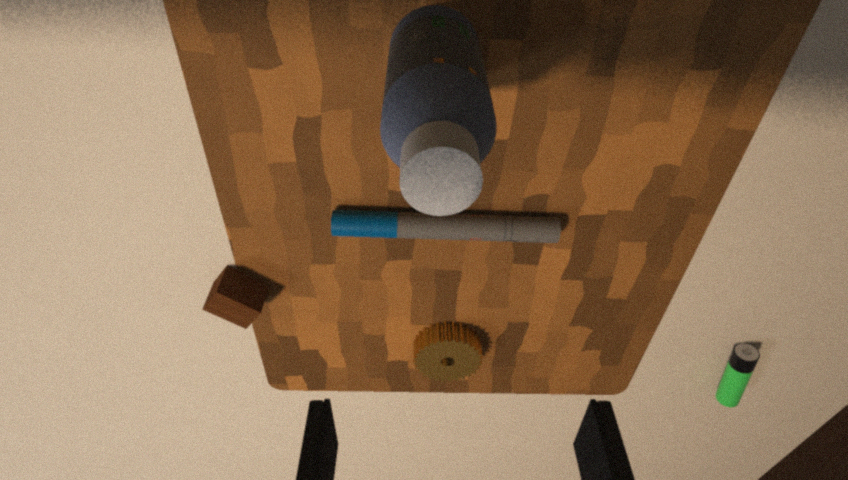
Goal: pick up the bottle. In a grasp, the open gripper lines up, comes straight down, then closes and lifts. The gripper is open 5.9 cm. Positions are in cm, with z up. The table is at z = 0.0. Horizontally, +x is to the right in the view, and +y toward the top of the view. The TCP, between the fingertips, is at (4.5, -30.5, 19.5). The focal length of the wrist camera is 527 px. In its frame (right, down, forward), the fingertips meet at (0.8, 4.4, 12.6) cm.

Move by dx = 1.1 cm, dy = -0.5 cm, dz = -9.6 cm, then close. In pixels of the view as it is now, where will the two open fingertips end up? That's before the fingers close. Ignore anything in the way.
(394, 197) and (548, 198)

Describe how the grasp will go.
A finger catches its edge, and pushes it aside.

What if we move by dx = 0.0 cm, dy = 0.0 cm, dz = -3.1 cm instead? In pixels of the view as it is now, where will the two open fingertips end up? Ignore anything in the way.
(347, 322) and (555, 323)
